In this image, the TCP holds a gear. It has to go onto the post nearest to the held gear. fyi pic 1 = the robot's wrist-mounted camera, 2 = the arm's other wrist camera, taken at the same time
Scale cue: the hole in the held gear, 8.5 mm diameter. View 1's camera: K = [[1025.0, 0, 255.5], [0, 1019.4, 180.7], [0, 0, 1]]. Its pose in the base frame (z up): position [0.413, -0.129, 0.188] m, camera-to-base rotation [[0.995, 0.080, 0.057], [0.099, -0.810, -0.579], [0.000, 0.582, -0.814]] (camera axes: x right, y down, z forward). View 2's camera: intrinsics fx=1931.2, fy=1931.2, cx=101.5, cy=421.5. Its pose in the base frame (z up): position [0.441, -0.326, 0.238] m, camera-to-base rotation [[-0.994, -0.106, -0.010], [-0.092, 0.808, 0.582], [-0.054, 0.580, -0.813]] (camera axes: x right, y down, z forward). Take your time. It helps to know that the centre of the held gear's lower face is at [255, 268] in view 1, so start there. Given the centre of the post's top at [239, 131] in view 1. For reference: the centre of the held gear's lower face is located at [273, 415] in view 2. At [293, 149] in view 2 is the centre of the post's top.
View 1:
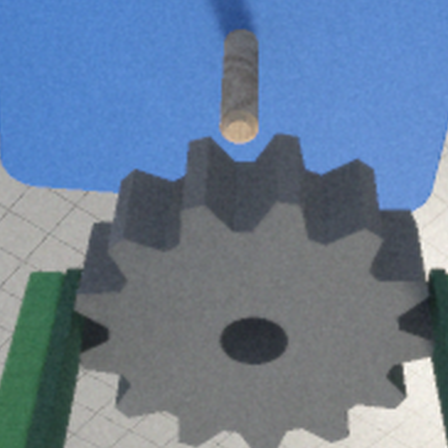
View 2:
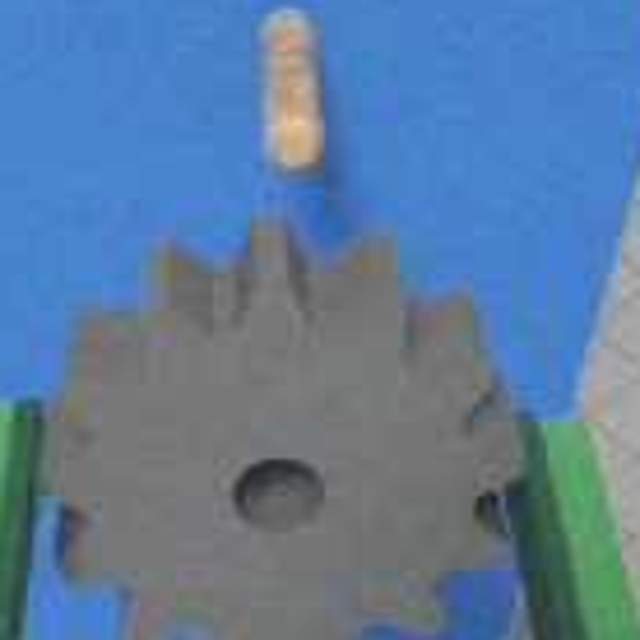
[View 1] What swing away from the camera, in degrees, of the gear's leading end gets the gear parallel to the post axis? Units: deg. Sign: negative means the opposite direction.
2
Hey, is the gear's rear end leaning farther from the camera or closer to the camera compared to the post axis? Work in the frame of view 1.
farther
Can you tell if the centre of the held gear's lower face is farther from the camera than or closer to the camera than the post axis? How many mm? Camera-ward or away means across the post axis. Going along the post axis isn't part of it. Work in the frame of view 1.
closer, 6.3 mm
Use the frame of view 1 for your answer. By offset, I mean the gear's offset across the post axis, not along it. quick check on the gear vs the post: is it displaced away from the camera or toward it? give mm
toward the camera, 6.3 mm
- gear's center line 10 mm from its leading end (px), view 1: [254, 321]
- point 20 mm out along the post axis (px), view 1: [237, 199]
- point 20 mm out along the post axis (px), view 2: [298, 237]
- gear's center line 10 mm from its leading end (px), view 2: [277, 474]
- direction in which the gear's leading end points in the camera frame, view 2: [0.04, -0.55, 0.83]
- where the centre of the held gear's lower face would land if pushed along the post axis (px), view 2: [266, 197]
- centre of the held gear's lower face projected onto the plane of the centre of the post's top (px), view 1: [255, 100]
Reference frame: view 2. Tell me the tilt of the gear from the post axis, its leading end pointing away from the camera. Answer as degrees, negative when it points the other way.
2
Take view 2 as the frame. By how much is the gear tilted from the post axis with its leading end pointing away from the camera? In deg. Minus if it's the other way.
2
